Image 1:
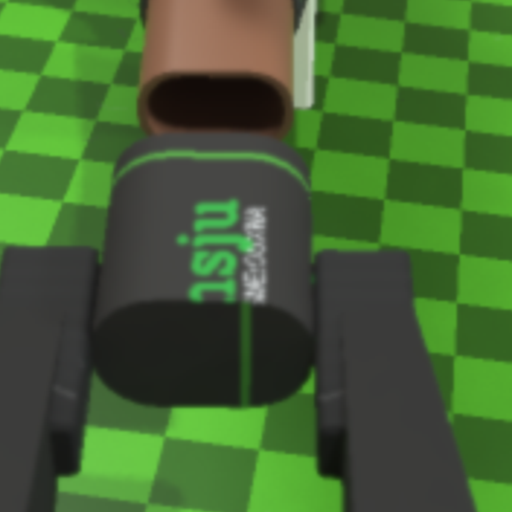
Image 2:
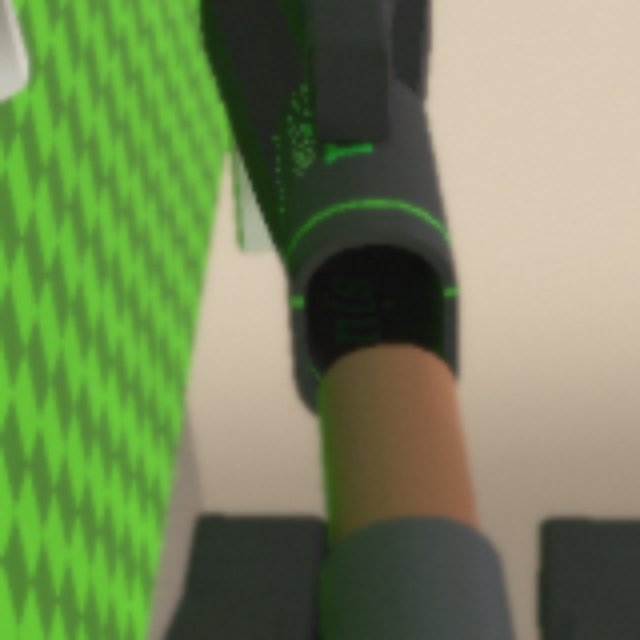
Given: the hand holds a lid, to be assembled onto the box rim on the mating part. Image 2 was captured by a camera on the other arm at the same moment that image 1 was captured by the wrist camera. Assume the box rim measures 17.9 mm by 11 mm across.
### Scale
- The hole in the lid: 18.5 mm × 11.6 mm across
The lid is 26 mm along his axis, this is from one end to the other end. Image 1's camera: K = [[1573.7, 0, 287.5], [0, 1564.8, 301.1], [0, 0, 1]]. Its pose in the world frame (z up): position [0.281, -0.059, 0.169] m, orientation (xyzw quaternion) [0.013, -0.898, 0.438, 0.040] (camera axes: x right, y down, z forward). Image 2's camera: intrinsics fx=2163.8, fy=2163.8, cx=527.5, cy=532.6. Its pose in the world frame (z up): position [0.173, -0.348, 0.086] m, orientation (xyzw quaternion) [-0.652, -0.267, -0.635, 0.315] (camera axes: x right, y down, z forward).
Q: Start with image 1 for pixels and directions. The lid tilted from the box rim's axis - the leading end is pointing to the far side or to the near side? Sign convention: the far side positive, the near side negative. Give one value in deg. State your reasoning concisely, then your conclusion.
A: If it were straight, the lid would be seen about 38° from end-on
It's seen about 38° from end-on
Its tail end leans 38 - 38 = 0°
=> 0
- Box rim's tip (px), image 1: x=215, y=111
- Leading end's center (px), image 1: x=211, y=185
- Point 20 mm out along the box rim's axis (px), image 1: x=209, y=223
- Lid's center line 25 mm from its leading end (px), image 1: x=203, y=347
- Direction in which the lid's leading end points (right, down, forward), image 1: [0.00, -0.67, 0.74]
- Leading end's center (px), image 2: x=375, y=336
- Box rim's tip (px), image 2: x=388, y=437
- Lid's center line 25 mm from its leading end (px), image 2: x=355, y=180
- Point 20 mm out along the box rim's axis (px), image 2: x=370, y=294
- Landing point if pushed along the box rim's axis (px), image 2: x=388, y=437
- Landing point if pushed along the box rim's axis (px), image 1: x=215, y=111
